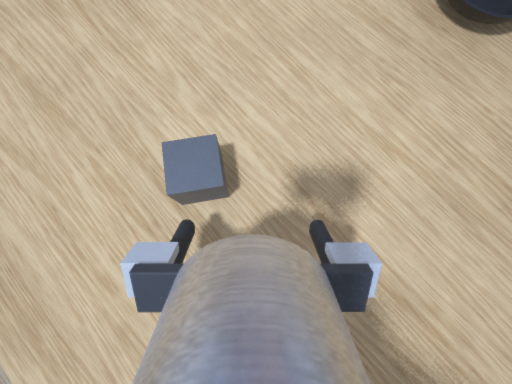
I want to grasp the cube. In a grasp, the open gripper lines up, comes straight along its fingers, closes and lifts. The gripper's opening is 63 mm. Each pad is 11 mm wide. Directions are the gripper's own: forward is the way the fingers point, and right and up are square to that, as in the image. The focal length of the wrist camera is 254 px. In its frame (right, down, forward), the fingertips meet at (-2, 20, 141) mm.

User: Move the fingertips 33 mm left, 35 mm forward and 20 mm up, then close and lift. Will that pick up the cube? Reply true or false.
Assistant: true

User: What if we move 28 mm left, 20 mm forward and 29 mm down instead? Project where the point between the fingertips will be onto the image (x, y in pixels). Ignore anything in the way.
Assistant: (209, 251)

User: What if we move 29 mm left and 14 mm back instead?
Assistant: (194, 241)
